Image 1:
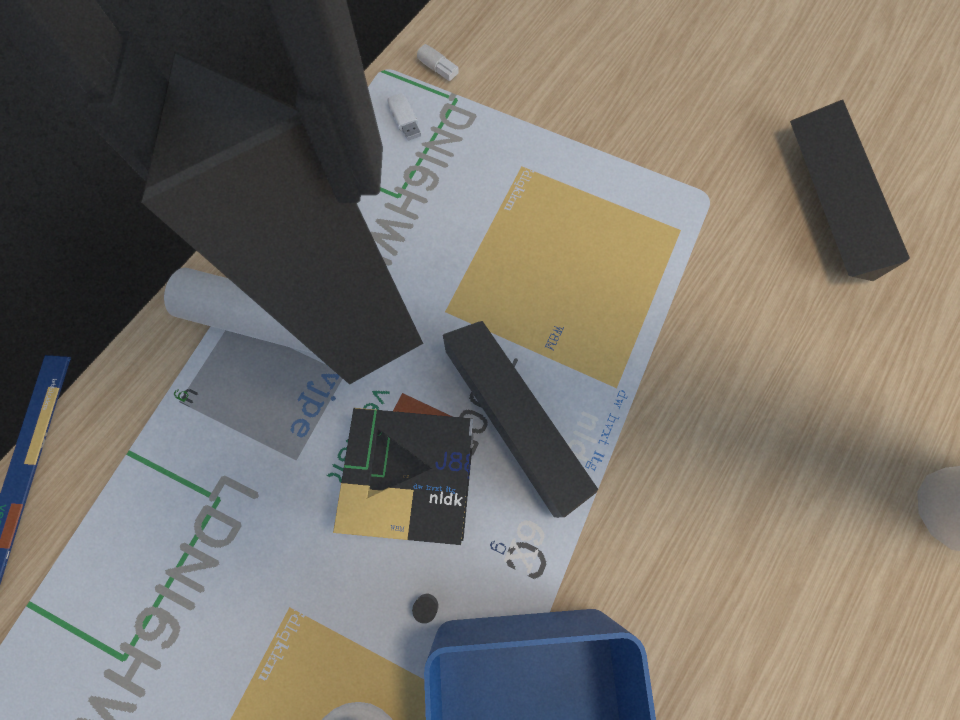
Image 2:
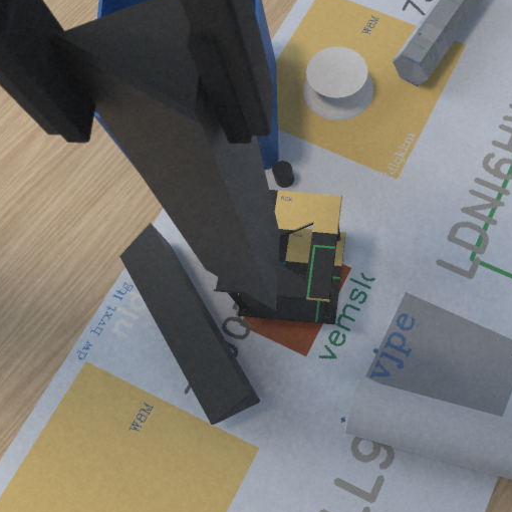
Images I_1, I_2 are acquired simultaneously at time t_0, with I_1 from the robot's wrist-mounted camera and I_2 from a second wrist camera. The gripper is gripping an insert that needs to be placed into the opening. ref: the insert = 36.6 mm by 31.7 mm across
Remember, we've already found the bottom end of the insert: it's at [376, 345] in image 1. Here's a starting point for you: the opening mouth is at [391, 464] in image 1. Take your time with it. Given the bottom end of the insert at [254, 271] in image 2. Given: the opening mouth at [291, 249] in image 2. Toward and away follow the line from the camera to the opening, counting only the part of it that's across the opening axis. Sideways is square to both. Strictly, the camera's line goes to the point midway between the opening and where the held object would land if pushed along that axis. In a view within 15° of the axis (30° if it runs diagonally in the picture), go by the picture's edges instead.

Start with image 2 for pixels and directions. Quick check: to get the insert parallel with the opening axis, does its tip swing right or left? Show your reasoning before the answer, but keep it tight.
Tip at [254, 271]
50 mm back along its center line: [234, 225]
If it were straight, that would be at [225, 223]
The difference has a component of 7.2 px right
At about 2.85 px/mm, that's 7.2 / 2.85 = 2.5 mm
Its tail end leans asin(2.5 / 50) = 3° that way, so its tip points left
Final answer: Right
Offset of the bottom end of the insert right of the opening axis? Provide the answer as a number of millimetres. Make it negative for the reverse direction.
-22.2
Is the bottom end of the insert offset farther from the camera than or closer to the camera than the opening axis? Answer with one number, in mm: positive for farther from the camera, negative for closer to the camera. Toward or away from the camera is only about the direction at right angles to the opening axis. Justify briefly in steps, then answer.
Tip at [254, 271], opening at [291, 249]
Gap along the axis ≈ 81.3 mm
Pushed straight in, it lands at [282, 318]
Its miss has a component of 59.8 px closer to the camera
Scale that way ≈ 1.55 px/mm
Offset = 59.8 / 1.55 = 38.6 mm
Final answer: -38.6
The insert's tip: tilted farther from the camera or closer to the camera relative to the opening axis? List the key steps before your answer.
Tip at [254, 271]
50 mm back along its center line: [234, 225]
If it were straight, that would be at [225, 223]
The difference has a component of 4.4 px closer to the camera
At about 2.53 px/mm, that's 4.4 / 2.53 = 1.7 mm
Its tail end leans asin(1.7 / 50) = 2° that way, so its tip points farther from the camera
Final answer: Farther
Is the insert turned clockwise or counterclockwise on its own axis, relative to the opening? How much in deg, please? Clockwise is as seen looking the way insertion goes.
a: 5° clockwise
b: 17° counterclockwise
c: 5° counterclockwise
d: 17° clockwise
c
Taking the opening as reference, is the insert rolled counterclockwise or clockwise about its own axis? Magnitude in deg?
5° counterclockwise
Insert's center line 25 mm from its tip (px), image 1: [361, 325]
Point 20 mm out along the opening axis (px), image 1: [386, 460]
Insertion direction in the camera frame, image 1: [-0.01, 0.29, 0.96]
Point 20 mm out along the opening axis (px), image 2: [286, 236]
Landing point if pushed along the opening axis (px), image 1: [401, 388]
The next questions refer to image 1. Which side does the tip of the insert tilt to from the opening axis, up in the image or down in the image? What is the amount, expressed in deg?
1° down
